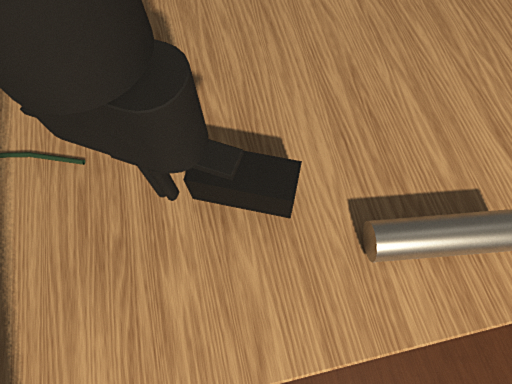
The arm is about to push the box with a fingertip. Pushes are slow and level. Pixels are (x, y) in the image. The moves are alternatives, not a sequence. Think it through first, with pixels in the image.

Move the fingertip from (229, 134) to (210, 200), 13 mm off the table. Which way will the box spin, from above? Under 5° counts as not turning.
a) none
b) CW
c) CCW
Center of mass: (244, 181)
Looking along the push, its line passes 27 mm right of the center of mass.
Pushing on the right turns it counterclockwise.
Answer: c

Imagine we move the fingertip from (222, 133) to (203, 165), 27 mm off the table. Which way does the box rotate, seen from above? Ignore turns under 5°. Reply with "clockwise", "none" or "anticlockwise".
Center of mass: (244, 181)
Looking along the push, its line passes 39 mm right of the center of mass.
Pushing on the right turns it counterclockwise.
Answer: anticlockwise
